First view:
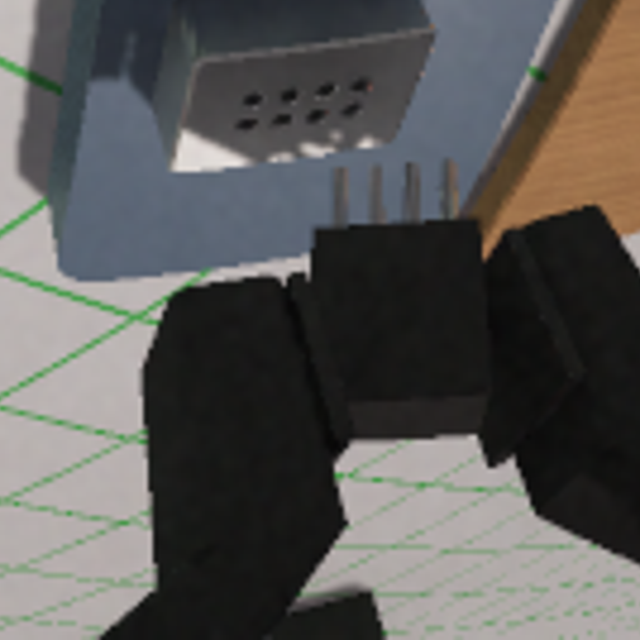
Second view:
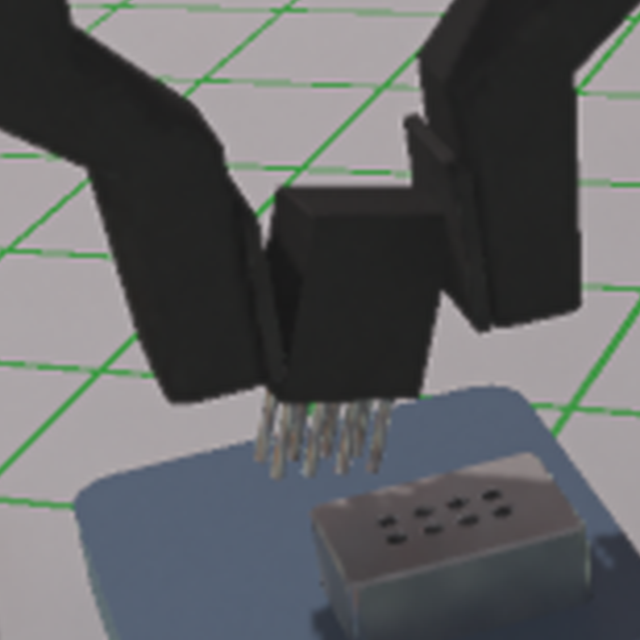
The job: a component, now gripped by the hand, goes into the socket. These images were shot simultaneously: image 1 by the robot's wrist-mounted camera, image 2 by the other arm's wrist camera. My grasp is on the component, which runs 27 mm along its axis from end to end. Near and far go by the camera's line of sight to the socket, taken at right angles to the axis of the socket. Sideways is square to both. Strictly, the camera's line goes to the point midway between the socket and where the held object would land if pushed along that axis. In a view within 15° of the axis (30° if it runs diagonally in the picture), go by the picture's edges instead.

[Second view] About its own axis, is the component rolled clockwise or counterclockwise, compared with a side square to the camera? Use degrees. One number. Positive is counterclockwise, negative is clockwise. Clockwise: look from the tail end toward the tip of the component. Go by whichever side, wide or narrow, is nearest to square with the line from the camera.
31.3
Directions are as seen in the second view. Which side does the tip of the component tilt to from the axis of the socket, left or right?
left
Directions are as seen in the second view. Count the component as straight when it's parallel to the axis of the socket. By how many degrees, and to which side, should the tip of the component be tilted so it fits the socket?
18.1° to the right
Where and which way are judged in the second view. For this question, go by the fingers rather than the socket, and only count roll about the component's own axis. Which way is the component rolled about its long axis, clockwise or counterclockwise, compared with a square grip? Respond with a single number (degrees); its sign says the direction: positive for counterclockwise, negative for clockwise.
12.6
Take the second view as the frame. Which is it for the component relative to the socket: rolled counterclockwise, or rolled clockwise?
counterclockwise
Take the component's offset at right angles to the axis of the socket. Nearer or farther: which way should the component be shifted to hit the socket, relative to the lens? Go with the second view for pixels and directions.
Nearer
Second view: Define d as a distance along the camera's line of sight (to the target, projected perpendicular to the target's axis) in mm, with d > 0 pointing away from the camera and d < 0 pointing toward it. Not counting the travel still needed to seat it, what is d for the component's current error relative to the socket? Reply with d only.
6.3
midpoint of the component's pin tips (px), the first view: (392, 178)
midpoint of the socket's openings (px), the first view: (303, 107)
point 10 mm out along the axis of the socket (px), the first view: (335, 188)
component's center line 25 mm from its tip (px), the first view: (393, 397)
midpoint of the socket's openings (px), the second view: (444, 515)
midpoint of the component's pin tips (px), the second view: (317, 464)
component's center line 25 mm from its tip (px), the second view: (363, 224)
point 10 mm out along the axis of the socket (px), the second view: (432, 424)
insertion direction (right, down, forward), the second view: [0.11, 0.86, 0.49]
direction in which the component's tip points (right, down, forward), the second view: [-0.20, 0.89, 0.41]
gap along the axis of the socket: 4.1 mm
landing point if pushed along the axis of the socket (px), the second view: (323, 500)
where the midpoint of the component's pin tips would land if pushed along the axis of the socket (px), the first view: (379, 148)
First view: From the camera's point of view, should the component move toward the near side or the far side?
Toward the near side.
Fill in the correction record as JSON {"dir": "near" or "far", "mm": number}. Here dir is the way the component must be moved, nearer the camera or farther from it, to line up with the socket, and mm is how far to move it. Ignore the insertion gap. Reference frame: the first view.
{"dir": "near", "mm": 12.0}
